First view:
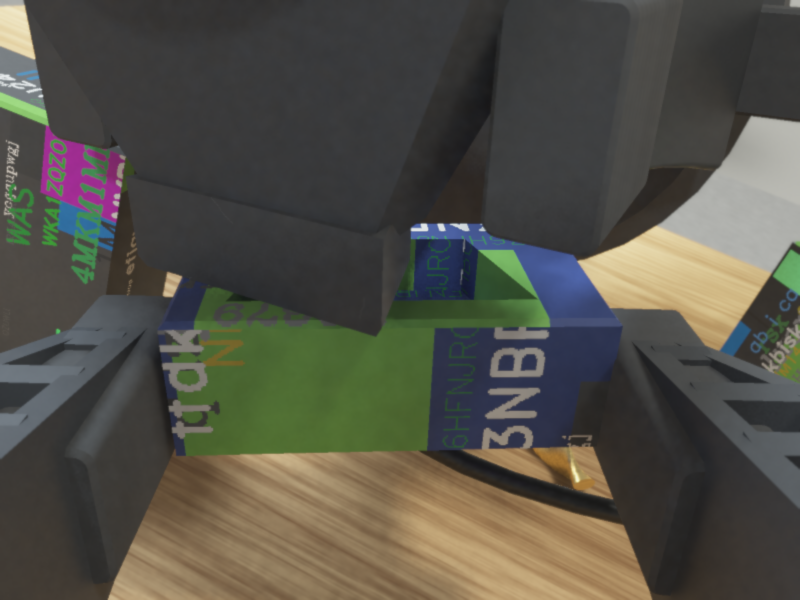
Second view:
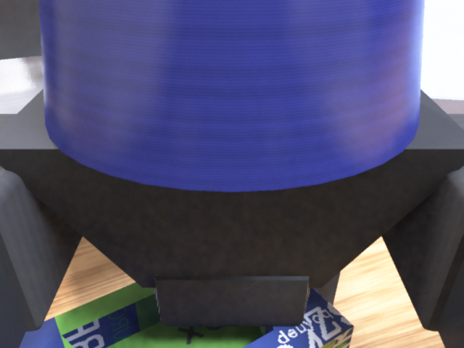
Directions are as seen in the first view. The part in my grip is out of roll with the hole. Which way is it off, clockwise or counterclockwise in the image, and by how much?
Clockwise, by 32.6°.

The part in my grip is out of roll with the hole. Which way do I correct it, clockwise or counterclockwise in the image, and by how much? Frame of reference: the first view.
Counterclockwise, by 32.6°.

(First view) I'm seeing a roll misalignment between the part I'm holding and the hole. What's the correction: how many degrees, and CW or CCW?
32.6° CCW

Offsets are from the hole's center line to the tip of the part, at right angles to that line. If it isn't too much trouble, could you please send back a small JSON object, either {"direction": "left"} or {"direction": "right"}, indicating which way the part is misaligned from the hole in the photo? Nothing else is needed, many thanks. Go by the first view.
{"direction": "left"}

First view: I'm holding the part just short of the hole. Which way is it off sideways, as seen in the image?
Left.

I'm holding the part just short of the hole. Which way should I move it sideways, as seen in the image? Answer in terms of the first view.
Right.

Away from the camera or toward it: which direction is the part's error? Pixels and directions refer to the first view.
Toward the camera.
